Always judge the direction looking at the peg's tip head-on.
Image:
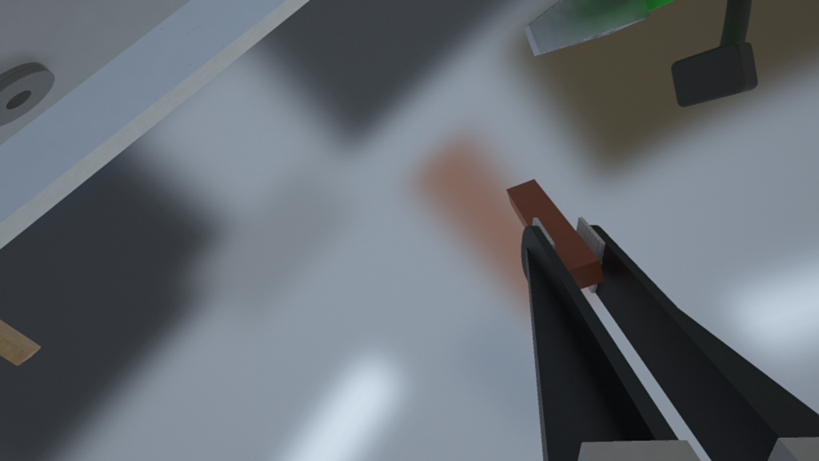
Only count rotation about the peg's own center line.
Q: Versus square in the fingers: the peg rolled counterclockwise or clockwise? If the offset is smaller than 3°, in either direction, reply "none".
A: clockwise
